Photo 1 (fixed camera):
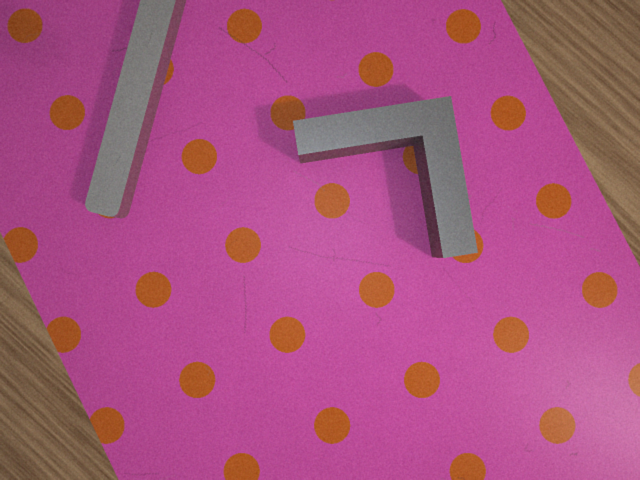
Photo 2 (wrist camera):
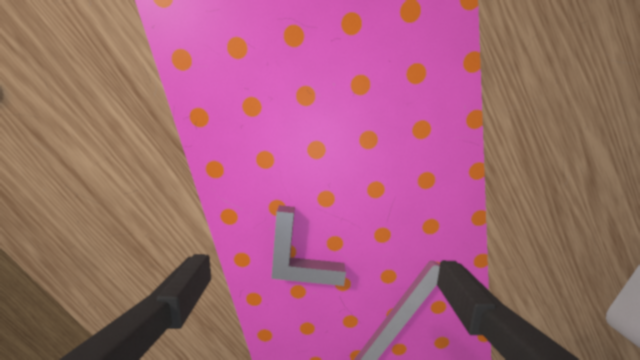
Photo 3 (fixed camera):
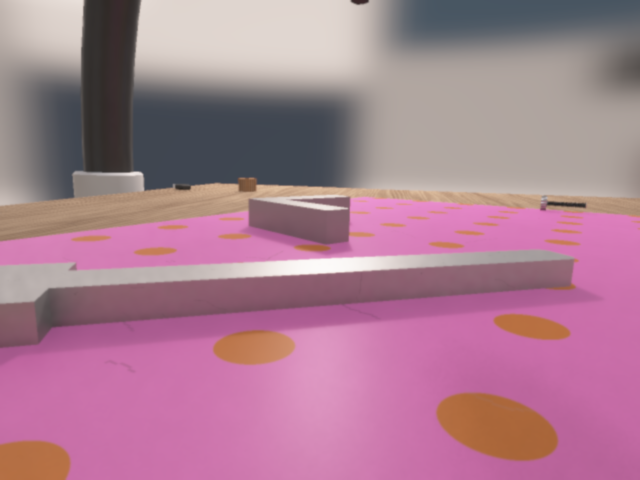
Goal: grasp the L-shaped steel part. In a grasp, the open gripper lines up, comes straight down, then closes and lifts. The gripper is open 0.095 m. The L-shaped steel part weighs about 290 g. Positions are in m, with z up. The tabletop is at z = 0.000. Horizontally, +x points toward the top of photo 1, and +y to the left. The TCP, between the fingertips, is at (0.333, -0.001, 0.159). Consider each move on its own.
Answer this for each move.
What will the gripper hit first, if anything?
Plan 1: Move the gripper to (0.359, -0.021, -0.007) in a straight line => The table
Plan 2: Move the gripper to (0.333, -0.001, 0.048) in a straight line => Nothing
